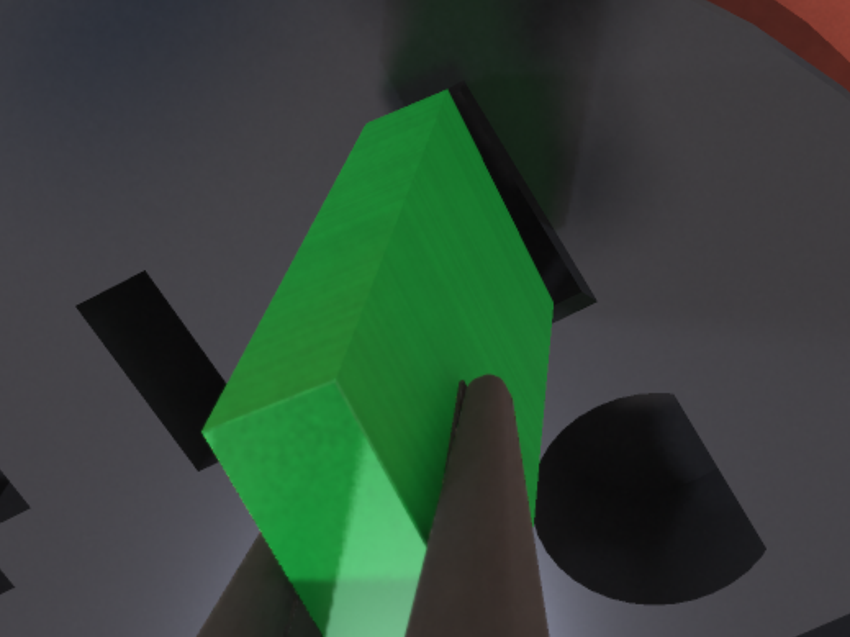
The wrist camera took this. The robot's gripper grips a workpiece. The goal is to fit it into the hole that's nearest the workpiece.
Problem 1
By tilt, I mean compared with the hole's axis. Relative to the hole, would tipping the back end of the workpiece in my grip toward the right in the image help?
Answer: Yes
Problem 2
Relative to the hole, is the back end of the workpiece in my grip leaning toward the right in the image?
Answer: No
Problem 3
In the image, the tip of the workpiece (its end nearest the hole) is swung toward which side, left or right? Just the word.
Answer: right
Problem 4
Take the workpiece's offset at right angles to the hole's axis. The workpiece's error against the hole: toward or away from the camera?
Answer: Toward
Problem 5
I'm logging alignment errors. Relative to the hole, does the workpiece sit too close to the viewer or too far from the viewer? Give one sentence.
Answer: It sits too close to the viewer.
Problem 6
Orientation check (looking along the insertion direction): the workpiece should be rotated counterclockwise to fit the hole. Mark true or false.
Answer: True
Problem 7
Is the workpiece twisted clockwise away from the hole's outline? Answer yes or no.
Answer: Yes
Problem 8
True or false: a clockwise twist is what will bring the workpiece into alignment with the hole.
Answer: False
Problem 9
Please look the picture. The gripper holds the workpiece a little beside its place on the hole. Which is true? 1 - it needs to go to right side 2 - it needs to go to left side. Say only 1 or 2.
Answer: 1
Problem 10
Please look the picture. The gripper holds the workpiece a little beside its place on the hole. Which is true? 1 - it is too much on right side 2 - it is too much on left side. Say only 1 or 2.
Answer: 2
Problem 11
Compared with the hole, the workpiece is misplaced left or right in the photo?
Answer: Left
